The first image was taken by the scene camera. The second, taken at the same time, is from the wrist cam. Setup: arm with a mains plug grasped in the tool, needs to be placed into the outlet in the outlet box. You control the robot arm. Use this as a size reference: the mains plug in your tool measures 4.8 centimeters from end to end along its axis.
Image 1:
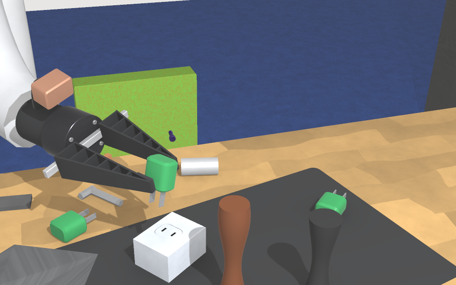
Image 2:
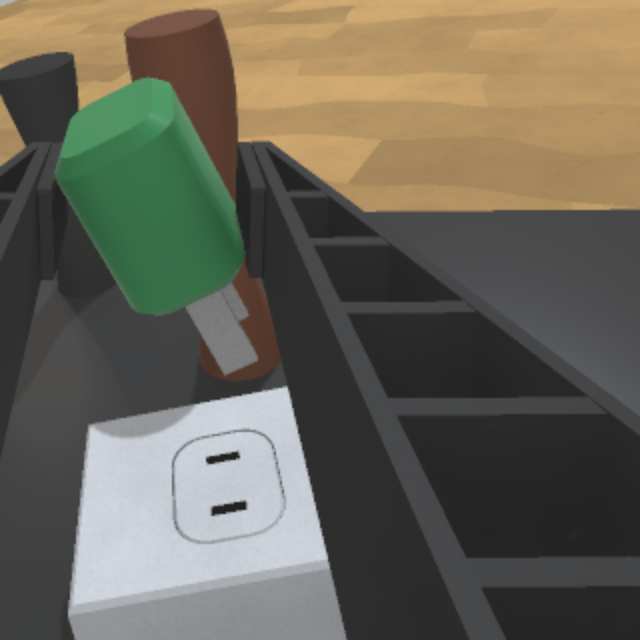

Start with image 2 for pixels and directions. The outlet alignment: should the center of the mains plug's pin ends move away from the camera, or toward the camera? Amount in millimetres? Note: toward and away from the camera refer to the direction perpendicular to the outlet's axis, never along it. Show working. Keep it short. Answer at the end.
Image 2: lower end at [237, 343], outlet at [225, 482]
Image 1: lower end at [156, 204], outlet at [168, 231]
Let g be the gap along the axis, d the offset away from image 2's camera, and s the offset to the right in image 2
s ≈ 7.9 mm
In image 2 it looks 20.3 mm out along the axis: 0.73 g + 0.68 d - 0.02 s = 20.3
In image 1 it looks 27.5 mm out along the axis: 0.8 g - 0.38 d - 0.46 s = 27.5
Solving: g = 35.2 mm, d = -7.7 mm
=> away, 7.7 mm
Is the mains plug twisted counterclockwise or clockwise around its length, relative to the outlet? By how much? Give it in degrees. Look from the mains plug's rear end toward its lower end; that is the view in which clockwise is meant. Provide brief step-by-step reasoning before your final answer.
Across its lower end, its midline runs from [221, 350] to [253, 336]
Matched to the outlet, that would run from [221, 350] to [253, 336]
So it's rolled about 0°
=> 0°
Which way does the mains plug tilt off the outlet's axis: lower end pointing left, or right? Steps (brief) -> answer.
Lower end at [237, 343]
30 mm back along its center line: [160, 205]
If it were straight, that would be at [204, 190]
The difference has a component of 46.4 px left
At about 5.95 px/mm, that's 46.4 / 5.95 = 7.8 mm
Its rear end leans asin(7.8 / 30) = 15° that way, so its lower end points right
=> right
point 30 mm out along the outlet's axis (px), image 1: [167, 207]
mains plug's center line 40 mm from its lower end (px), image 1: [161, 166]
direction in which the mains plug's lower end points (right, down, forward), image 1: [-0.16, 0.95, 0.27]
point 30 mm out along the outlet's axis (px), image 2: [195, 352]
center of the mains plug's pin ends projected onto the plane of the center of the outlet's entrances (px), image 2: [272, 504]
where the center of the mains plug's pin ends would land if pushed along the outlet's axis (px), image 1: [157, 233]
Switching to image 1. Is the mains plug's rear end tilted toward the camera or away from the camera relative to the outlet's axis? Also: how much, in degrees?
away, 11°
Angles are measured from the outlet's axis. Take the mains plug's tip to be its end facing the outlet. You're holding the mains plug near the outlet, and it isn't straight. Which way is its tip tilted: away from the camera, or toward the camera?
toward
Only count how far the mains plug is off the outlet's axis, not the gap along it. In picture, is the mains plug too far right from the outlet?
No
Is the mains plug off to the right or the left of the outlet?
It's off to the left.
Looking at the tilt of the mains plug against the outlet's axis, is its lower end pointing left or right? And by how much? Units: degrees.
left, 10°
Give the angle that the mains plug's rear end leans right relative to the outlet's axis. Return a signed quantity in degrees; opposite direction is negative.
10
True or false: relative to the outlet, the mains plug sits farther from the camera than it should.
False
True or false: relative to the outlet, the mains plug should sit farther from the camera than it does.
True
